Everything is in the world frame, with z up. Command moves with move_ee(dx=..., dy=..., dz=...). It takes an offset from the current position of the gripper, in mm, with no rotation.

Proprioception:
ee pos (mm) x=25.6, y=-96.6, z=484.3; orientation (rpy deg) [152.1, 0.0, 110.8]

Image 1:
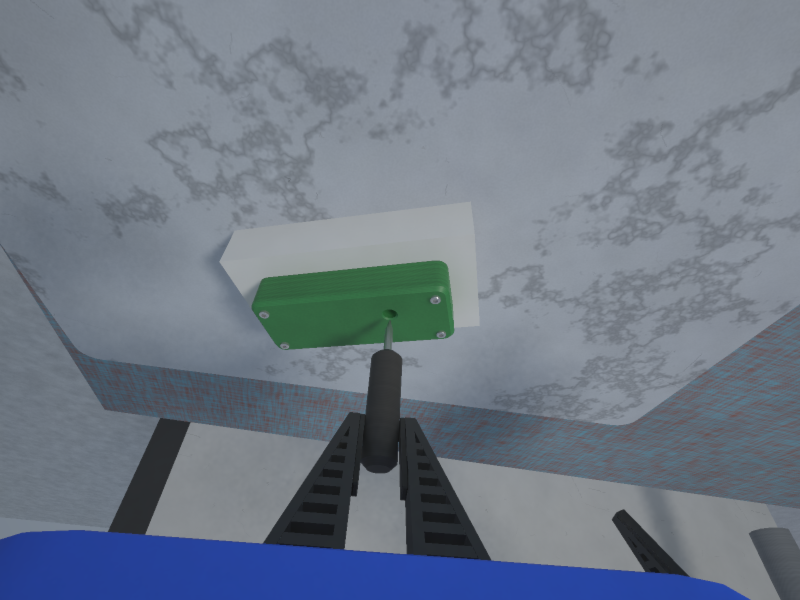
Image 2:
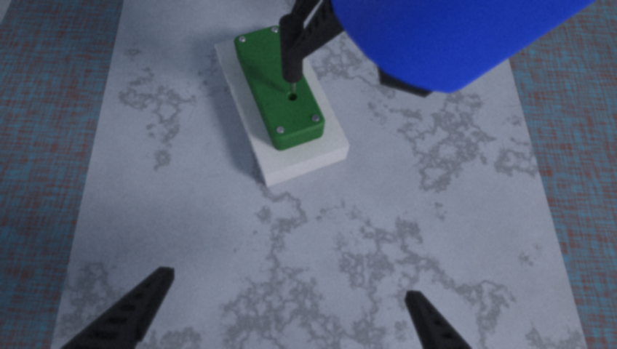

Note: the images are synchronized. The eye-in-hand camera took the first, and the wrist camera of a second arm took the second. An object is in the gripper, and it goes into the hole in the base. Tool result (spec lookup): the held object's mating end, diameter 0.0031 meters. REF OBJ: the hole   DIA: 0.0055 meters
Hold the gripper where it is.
move_ee(dx=0.0, dy=0.0, dz=0.0)
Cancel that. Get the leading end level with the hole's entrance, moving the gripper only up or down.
move_ee(dx=0.0, dy=0.0, dz=-3.1)
